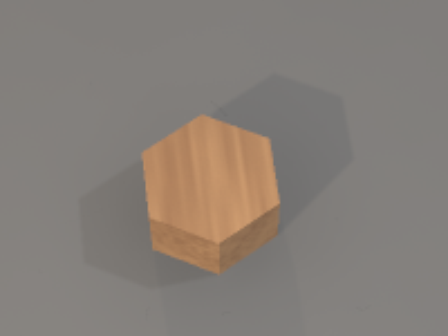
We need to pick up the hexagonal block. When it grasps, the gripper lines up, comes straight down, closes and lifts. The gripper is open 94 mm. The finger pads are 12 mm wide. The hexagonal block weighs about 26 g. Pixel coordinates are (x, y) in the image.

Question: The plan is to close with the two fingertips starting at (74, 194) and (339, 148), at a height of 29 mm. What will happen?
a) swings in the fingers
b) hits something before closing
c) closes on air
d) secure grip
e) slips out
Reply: c
